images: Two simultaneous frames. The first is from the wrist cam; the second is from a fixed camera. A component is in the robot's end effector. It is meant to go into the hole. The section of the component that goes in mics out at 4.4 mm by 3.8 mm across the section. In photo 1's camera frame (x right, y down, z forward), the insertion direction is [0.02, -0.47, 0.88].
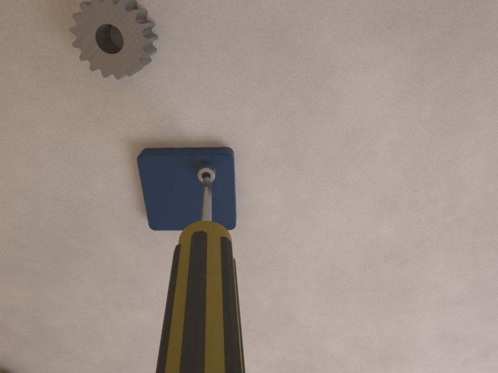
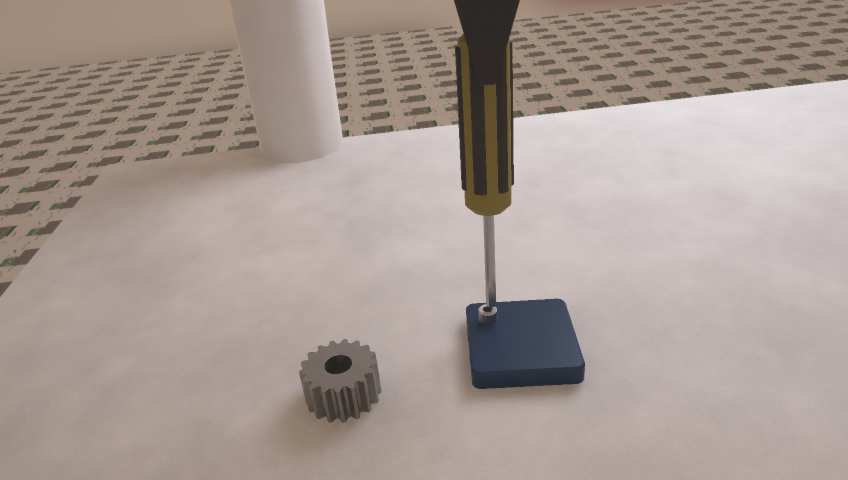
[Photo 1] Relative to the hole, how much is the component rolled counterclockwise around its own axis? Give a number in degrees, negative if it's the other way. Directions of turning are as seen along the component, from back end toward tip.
0

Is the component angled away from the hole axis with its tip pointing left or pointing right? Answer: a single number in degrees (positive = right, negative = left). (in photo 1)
-6

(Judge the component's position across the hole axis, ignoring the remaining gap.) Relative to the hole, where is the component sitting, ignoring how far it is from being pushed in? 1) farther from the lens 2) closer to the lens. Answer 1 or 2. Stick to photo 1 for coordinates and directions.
1

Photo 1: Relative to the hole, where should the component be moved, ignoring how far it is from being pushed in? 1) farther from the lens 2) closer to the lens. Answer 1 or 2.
2

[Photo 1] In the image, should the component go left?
Yes
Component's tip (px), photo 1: (207, 180)
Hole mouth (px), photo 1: (206, 176)
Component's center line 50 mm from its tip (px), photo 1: (205, 248)
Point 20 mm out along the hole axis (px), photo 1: (200, 197)
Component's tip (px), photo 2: (491, 305)
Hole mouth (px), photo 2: (487, 309)
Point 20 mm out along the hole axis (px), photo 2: (486, 270)
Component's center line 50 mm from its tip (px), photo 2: (488, 195)
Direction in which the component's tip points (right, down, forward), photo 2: [0.07, 0.91, 0.41]
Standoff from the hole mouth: 1.5 mm
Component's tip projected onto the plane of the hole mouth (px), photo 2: (491, 308)
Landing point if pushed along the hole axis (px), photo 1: (207, 179)
